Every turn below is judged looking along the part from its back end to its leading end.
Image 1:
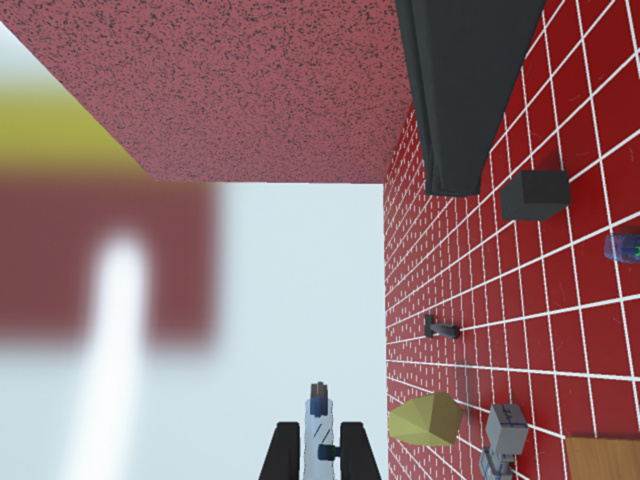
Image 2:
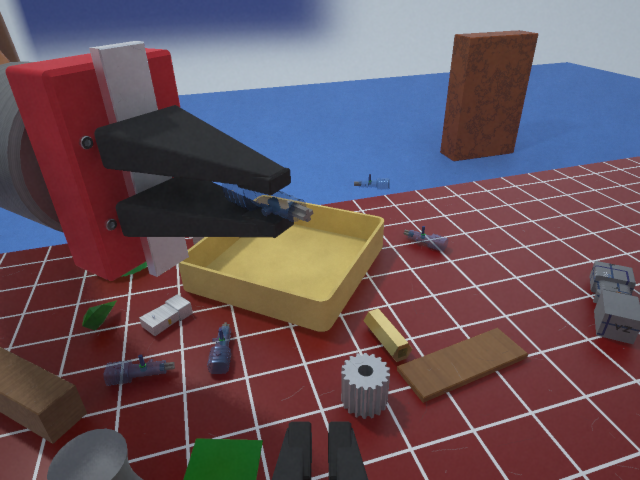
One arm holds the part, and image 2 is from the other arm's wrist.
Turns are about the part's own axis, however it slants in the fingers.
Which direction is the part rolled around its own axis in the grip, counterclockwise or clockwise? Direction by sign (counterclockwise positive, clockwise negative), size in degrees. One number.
-12
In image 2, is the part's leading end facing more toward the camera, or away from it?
toward
